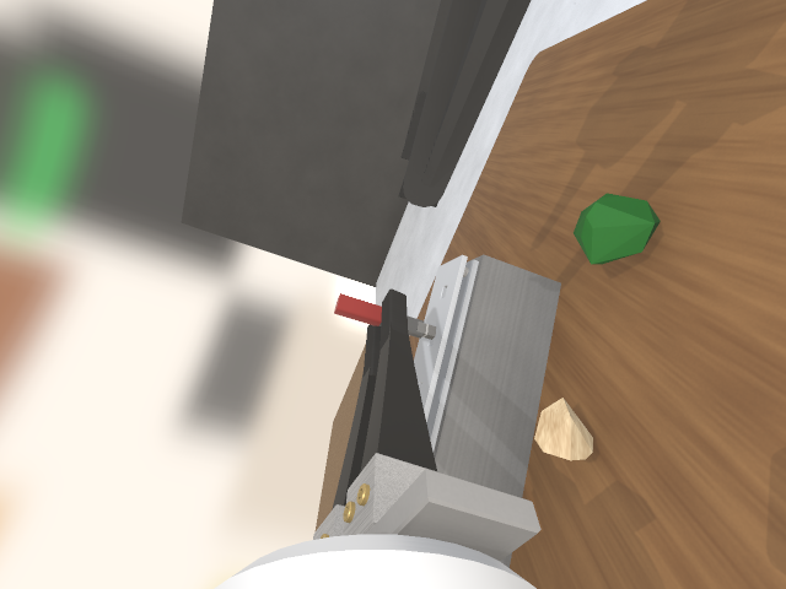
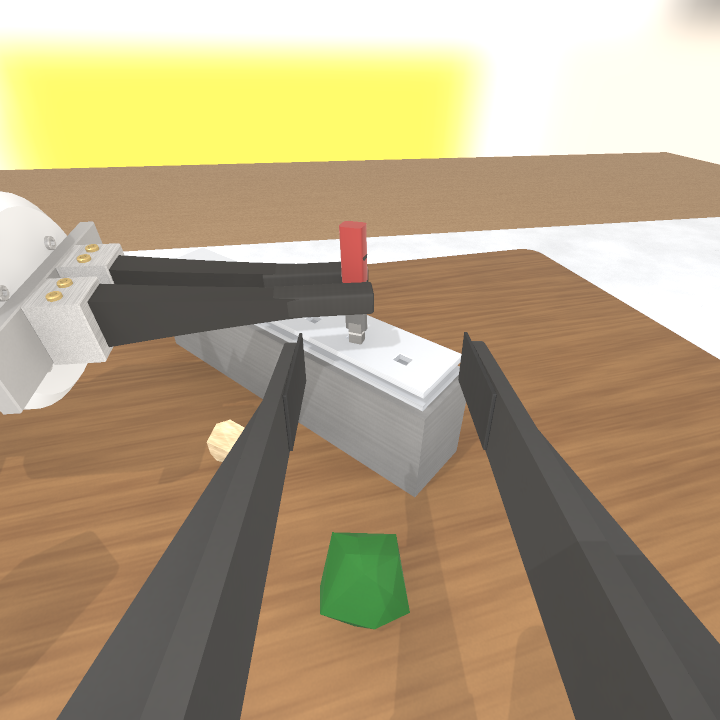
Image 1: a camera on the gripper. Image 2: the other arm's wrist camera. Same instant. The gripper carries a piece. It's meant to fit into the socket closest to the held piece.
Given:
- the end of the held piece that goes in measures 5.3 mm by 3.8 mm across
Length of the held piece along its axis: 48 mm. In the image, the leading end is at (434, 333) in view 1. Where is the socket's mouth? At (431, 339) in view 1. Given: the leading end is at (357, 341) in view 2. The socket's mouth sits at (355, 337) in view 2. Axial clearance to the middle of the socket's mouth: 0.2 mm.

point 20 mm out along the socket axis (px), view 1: (393, 326)
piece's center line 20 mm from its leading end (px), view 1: (394, 321)
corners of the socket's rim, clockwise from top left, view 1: (431, 333), (435, 332), (432, 345), (428, 345)
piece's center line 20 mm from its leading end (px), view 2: (355, 296)
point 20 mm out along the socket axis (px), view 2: (352, 294)
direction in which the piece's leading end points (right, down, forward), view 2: [0.03, 0.81, 0.58]
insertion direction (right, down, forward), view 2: [0.04, 0.78, 0.62]
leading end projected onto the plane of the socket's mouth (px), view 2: (357, 341)
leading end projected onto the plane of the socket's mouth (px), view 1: (434, 333)
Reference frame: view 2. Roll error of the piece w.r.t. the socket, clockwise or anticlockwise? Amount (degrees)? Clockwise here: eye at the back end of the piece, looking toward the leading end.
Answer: Unclear from this view: somewhere between 7 deg anticlockwise and 38 deg anticlockwise. I'd look again from closer, or from another side.
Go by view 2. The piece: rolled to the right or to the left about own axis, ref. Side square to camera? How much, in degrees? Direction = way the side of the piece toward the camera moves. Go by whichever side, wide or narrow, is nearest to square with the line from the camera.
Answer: Can't tell exactly from this view: probably between 42 deg left and 11 deg left. I'd look again from closer, or from another side.
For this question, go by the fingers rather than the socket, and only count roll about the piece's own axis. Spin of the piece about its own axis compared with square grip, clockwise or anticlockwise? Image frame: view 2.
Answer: clockwise
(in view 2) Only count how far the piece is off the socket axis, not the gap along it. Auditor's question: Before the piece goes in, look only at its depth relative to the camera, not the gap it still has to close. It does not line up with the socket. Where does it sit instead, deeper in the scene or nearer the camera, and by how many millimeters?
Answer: Nearer the camera, 3.1 mm
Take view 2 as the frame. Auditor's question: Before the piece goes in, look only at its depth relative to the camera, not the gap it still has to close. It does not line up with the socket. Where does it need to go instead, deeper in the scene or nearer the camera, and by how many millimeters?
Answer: Deeper in the scene, 3.1 mm
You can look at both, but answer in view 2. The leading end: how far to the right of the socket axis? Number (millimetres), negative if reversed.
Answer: +0.7
